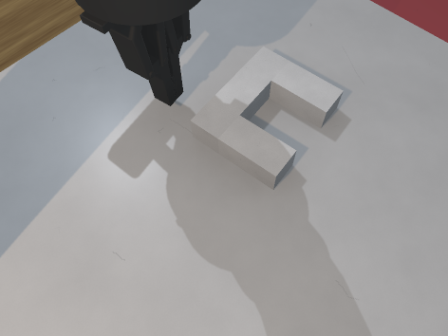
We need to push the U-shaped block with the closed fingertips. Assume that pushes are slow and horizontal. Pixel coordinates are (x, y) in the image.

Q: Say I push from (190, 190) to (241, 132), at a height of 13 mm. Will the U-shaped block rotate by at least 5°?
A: No.
